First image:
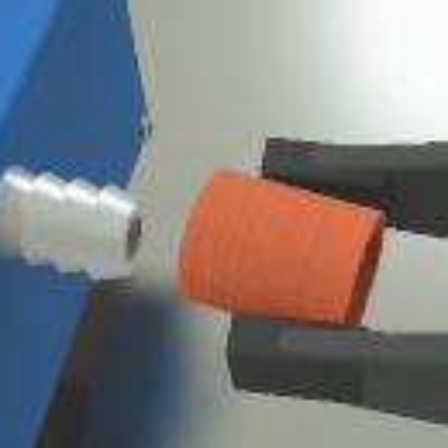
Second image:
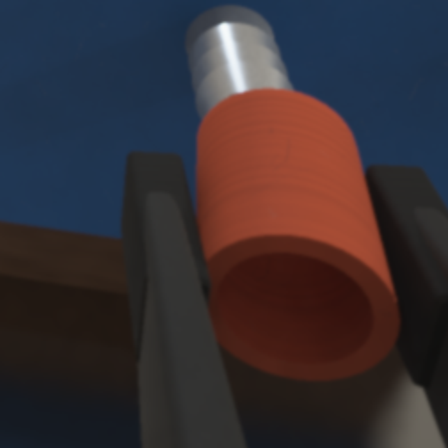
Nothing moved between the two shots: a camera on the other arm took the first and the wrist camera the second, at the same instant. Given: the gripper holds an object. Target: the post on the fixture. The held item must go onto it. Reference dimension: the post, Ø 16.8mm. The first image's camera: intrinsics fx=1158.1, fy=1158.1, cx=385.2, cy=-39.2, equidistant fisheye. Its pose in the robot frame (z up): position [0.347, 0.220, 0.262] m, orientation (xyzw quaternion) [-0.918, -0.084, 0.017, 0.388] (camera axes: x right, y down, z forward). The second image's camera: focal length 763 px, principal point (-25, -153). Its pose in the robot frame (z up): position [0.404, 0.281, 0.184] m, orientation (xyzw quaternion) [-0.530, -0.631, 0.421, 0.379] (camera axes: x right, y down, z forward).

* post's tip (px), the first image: (133, 238)
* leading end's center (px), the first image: (204, 233)
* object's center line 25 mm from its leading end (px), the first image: (350, 276)
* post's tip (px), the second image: (250, 122)
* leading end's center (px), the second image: (274, 150)
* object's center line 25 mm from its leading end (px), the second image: (291, 292)
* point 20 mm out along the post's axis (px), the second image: (276, 217)
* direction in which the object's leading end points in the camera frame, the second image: [0.27, -0.33, 0.90]
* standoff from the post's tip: 13 mm
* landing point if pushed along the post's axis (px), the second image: (258, 94)
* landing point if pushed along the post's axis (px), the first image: (129, 218)
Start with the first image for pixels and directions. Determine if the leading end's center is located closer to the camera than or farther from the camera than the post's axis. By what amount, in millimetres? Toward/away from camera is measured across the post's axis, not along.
closer, 5 mm
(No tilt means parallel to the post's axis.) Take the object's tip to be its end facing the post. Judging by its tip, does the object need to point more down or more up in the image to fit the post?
down
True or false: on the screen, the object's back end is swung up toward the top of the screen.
False
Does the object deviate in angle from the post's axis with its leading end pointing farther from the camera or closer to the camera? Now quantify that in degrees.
farther, 3.8 degrees
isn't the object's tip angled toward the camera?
no
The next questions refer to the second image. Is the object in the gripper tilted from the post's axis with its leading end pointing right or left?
right
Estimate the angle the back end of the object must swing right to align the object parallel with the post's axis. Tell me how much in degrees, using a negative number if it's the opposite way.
6.6
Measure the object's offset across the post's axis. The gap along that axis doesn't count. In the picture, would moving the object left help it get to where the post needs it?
Yes
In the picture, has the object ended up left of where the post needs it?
No
